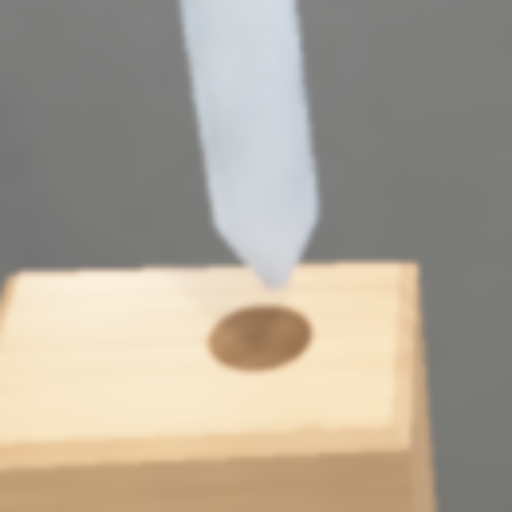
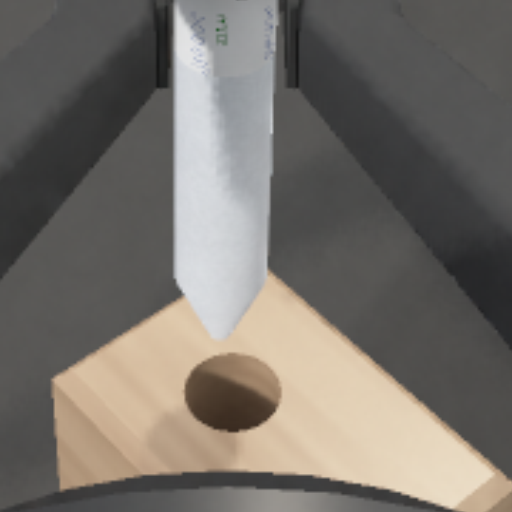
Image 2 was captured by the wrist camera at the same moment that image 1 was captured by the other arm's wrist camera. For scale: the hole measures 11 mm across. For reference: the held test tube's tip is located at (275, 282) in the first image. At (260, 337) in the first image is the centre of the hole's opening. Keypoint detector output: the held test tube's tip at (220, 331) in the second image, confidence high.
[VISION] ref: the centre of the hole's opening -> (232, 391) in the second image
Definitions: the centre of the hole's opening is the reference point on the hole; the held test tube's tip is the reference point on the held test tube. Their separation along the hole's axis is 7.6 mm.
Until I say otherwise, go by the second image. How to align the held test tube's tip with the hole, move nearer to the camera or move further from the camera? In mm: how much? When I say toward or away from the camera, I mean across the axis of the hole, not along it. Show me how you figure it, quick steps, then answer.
The second image: tip at (220, 331), hole at (232, 391)
The first image: tip at (275, 282), hole at (260, 337)
Let g be the gap along the axis, d the offset away from the second image's camera, and s the offset to the right in the second image
s ≈ -1.4 mm
In the second image it looks 6.3 mm out along the axis: 0.64 g + 0.76 d = 6.3
In the first image it looks 5.5 mm out along the axis: 0.76 g - 0.49 d - 0.41 s = 5.5
Solving: g = 7.7 mm, d = 1.8 mm
Answer: 1.8 mm nearer
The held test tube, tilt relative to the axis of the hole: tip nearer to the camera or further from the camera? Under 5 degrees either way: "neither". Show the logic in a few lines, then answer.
If it were straight, the held test tube would be seen about 42° from end-on
It's seen about 43° from end-on
Its tail end leans 43 - 42 = 1° further from the camera, so its tip points nearer to the camera
Answer: neither
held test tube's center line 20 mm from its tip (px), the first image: (254, 126)
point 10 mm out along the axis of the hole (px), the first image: (249, 264)
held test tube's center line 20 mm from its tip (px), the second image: (222, 196)
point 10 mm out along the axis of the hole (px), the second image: (232, 329)
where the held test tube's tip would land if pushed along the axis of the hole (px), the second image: (220, 378)
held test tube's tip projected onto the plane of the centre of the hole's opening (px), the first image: (283, 337)
